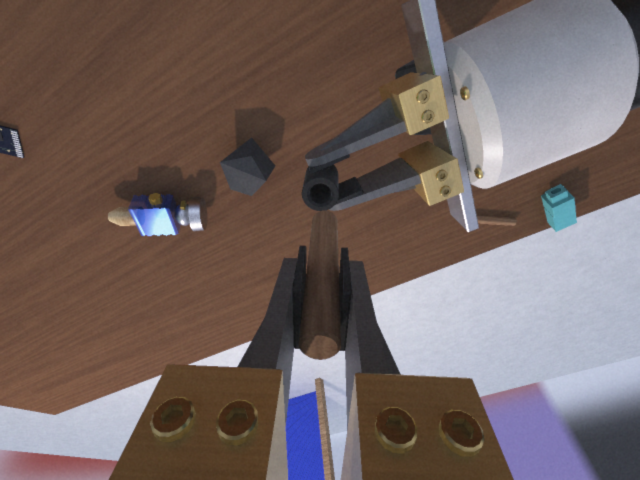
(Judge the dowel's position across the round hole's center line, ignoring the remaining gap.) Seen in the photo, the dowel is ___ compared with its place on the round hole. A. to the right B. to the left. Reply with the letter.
A
